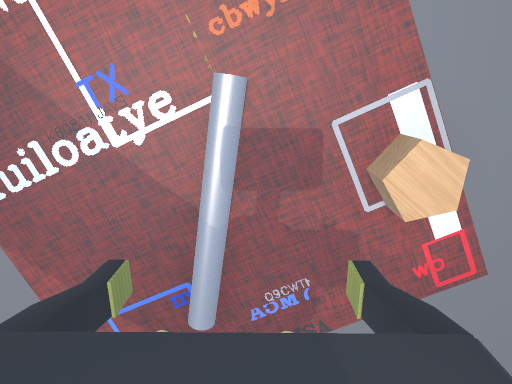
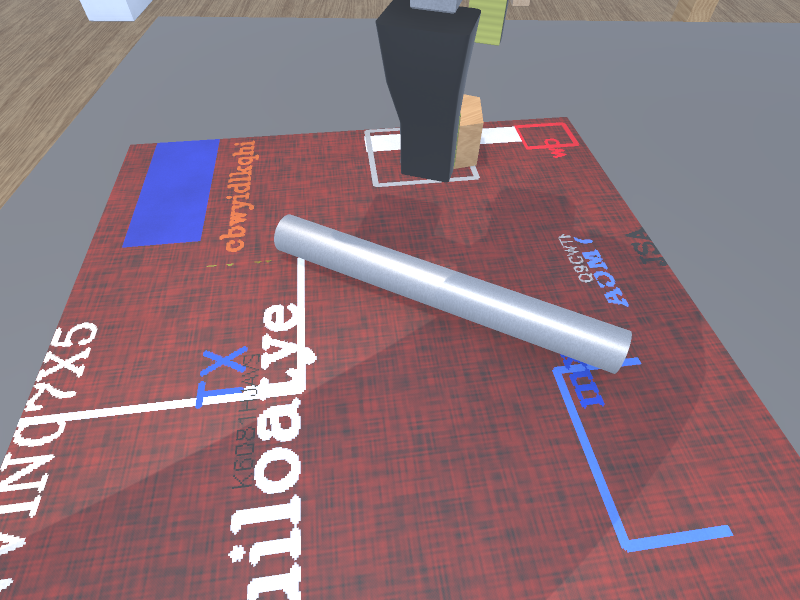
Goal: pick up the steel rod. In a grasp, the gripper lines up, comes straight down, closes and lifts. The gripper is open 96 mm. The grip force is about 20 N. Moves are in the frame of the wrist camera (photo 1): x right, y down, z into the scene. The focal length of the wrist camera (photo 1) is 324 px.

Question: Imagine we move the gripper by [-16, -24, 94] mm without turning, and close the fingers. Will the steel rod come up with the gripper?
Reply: Yes
